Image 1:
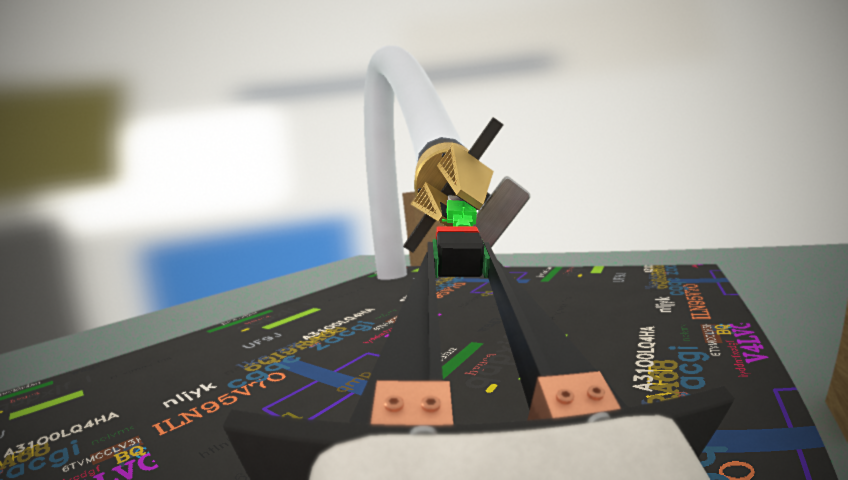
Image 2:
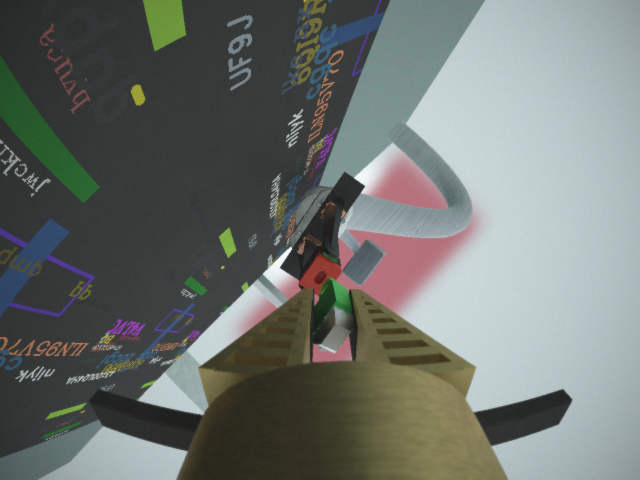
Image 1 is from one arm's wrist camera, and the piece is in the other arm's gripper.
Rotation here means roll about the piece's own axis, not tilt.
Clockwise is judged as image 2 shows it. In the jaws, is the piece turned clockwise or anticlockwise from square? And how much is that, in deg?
30 deg clockwise
